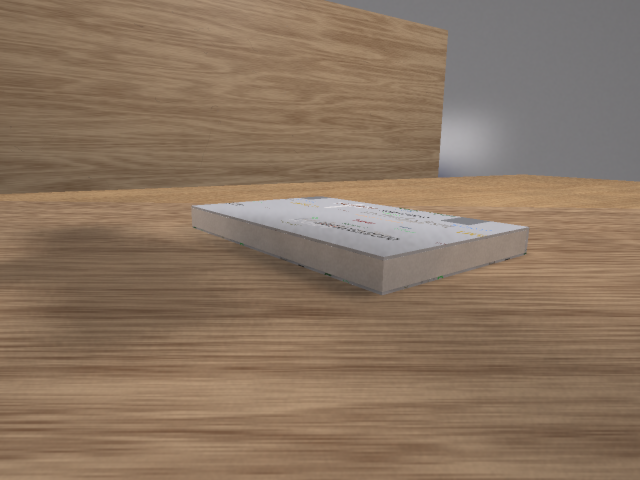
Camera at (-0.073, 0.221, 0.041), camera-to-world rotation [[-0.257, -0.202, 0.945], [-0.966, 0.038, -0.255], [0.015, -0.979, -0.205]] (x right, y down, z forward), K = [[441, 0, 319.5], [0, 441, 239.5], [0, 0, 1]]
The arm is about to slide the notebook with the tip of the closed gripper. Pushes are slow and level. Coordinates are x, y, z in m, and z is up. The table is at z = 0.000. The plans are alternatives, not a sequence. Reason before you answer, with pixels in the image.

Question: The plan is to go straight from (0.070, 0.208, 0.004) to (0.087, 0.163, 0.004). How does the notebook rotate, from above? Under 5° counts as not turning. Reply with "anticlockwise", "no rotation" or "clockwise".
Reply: Center of mass: (340, 227)
Path: (245, 259) to (356, 243)
Looking along the push, its line passes 0.025 m right of the center of mass.
Pushing on the right turns it counterclockwise.
Answer: anticlockwise

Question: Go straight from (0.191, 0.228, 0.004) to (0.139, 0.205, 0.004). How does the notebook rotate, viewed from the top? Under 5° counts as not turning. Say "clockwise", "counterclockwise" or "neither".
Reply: Center of mass: (340, 227)
Path: (190, 210) to (238, 224)
Looking along the push, its line passes 0.030 m right of the center of mass.
Pushing on the right turns it counterclockwise.
Answer: counterclockwise

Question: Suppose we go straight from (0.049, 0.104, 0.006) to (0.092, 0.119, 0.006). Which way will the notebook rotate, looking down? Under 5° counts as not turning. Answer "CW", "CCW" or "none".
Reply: Center of mass: (340, 227)
Path: (556, 255) to (449, 233)
Looking along the push, its line passes 0.032 m right of the center of mass.
Pushing on the right turns it counterclockwise.
Answer: CCW
